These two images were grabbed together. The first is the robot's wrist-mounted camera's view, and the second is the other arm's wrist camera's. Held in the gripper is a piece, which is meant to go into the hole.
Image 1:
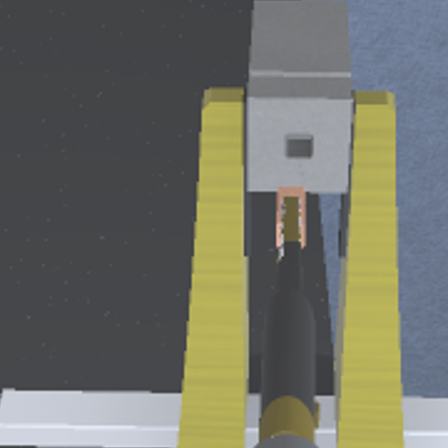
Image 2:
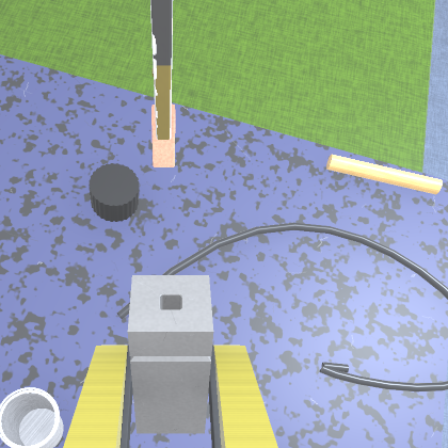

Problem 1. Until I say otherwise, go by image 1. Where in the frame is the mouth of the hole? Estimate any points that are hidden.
(298, 146)

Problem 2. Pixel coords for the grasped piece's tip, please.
(291, 198)

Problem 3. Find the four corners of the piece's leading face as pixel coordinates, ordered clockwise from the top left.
(277, 185), (305, 186), (304, 210), (277, 209)

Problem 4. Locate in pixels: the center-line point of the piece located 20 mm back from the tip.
(289, 288)

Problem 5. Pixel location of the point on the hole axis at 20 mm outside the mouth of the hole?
(298, 220)

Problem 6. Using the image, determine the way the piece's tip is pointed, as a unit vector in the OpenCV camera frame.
[0.02, -0.71, 0.70]

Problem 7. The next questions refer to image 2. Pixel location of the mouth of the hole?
(170, 301)

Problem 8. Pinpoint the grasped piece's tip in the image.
(164, 162)

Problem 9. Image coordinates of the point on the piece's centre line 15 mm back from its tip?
(162, 65)

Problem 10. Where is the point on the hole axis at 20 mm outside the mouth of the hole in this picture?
(170, 211)

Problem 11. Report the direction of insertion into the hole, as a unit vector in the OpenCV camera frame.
[0.00, 0.71, 0.71]

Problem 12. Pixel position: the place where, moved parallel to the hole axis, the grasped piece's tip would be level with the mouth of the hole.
(165, 278)

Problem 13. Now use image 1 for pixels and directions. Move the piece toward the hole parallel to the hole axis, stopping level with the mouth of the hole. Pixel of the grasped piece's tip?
(292, 105)

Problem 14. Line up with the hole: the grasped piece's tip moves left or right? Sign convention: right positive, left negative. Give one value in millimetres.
1.0

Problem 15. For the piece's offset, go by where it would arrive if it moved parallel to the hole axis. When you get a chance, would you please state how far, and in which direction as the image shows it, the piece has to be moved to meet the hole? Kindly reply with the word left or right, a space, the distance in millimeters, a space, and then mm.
right 1.0 mm

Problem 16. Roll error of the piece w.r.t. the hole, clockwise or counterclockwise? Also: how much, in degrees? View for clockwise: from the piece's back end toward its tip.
0°

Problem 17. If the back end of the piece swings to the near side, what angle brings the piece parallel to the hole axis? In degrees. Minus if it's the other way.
0

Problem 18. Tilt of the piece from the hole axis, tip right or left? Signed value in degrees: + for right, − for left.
0

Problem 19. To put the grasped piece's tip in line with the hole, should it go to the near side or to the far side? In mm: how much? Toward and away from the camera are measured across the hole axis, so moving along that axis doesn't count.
6.6 mm to the far side

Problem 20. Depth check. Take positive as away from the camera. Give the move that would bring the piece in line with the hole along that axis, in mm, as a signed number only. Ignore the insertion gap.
+6.6
